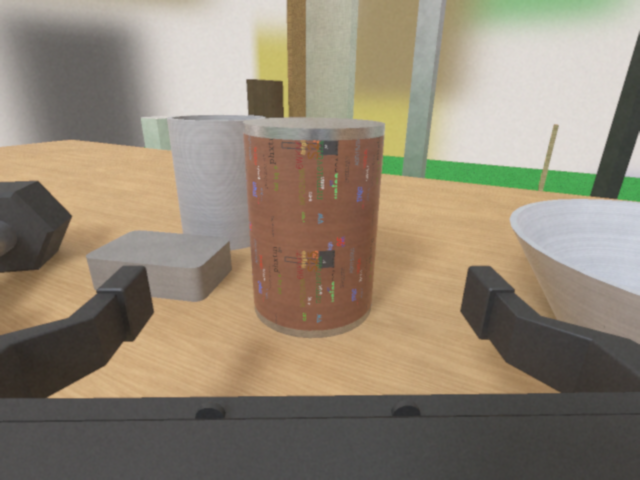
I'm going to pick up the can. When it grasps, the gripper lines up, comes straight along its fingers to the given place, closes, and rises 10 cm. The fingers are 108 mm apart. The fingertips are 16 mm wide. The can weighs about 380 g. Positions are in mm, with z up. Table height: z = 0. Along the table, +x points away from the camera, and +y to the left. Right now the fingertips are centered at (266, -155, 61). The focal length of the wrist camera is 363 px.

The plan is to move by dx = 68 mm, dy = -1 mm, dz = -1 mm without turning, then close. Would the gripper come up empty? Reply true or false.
true

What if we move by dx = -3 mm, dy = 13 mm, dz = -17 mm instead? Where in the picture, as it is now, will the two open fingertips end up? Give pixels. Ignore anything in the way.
(118, 336) and (422, 334)

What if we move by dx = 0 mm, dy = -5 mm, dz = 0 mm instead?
(166, 290) and (478, 289)

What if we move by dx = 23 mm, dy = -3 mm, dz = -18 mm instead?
(188, 298) and (443, 298)

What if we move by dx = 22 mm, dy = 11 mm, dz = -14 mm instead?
(151, 292) and (412, 292)
